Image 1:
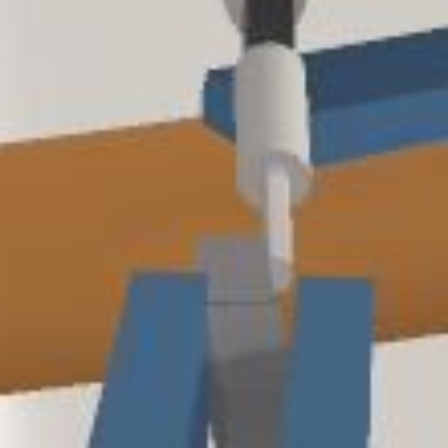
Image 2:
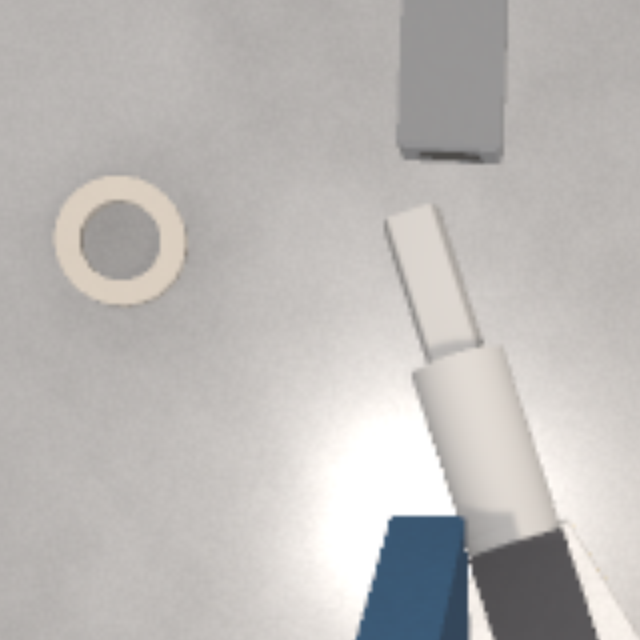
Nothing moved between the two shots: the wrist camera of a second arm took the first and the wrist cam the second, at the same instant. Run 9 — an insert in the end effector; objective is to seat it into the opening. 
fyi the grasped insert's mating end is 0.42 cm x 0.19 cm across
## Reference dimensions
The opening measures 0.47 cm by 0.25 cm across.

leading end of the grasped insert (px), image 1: (278, 275)
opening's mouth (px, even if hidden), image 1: (228, 276)
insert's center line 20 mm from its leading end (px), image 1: (270, 104)
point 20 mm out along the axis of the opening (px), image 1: (209, 173)
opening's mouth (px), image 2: (450, 156)
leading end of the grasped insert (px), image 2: (409, 213)
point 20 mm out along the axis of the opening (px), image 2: (439, 440)
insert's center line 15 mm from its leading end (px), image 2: (476, 421)
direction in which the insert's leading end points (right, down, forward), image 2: [-0.31, -0.95, 0.03]
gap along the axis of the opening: 5.0 mm
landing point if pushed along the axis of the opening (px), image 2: (412, 140)
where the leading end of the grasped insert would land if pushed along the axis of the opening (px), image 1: (284, 303)

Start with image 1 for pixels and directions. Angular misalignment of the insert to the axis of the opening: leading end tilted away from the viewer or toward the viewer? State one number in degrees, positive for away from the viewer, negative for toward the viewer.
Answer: 19

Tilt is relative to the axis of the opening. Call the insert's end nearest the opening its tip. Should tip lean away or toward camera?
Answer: toward

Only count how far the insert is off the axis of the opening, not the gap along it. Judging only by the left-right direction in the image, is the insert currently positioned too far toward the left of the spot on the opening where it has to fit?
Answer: No

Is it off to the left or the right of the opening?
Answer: right

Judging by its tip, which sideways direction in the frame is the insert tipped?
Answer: Left

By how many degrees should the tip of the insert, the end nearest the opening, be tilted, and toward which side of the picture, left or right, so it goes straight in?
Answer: 7° to the right

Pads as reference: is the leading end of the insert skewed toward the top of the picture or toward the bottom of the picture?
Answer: down

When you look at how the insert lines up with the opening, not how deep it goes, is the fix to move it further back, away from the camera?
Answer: No

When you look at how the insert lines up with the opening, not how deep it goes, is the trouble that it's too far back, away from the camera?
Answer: Yes

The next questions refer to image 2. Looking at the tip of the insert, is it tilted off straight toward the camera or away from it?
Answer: Away

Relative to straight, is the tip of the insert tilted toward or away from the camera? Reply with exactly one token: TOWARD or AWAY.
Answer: AWAY

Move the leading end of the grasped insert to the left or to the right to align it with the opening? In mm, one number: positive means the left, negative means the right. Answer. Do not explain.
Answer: -2.6

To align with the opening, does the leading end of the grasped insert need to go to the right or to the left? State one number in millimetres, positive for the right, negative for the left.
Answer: 2.6

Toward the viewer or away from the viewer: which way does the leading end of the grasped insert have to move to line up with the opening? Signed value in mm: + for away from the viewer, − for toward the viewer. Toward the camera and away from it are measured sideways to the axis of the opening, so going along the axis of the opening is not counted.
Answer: 4.1

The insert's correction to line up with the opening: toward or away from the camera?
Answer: Away
